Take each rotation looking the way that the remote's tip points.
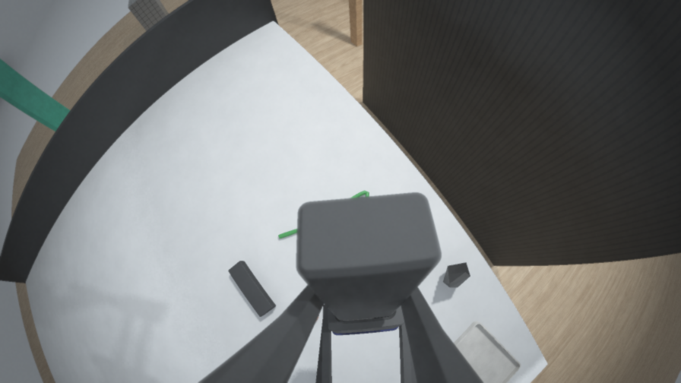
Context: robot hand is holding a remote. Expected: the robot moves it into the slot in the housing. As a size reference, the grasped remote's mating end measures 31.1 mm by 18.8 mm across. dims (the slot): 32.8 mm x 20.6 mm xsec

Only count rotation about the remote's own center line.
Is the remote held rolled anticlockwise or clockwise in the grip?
Anticlockwise
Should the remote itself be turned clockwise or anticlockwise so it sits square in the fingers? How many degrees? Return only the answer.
Clockwise, 9.9°
